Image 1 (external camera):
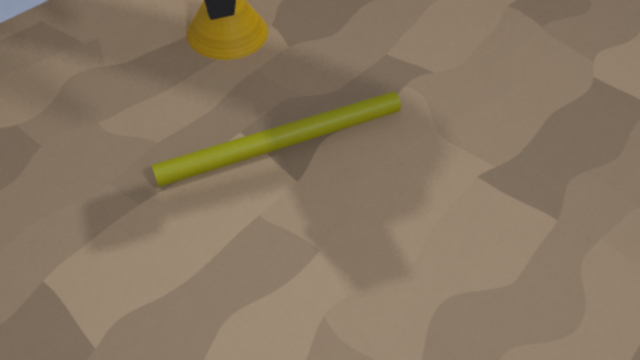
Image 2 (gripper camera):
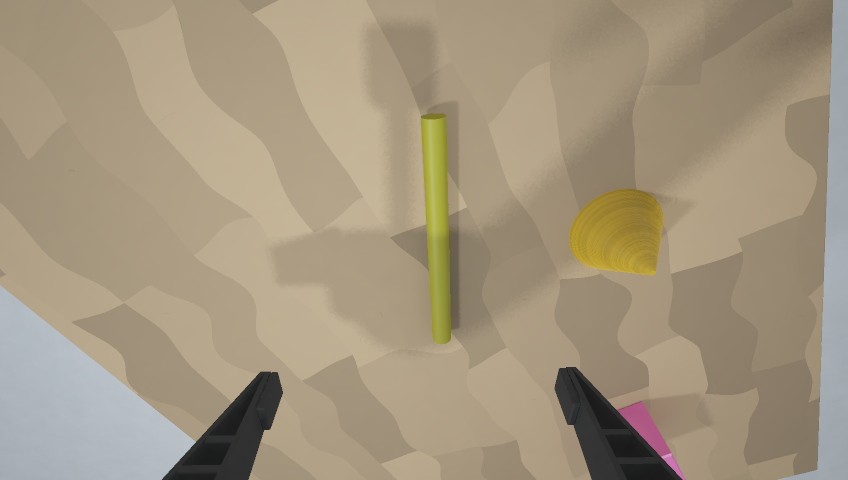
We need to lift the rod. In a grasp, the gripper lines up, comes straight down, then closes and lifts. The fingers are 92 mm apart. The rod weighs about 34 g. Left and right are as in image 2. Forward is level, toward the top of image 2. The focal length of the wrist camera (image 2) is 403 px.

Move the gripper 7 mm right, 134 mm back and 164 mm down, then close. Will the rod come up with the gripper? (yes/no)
yes

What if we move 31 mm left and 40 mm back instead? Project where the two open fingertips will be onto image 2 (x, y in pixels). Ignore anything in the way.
(218, 454) and (459, 450)

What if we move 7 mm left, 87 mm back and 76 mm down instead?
(331, 380) and (483, 377)

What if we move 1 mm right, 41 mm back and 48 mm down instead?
(325, 362) and (514, 359)

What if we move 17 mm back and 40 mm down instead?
(314, 334) and (522, 331)

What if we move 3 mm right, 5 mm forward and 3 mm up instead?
(285, 378) and (571, 374)

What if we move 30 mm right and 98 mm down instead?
(388, 236) and (556, 235)

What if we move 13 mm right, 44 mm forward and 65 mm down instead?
(338, 184) and (557, 183)
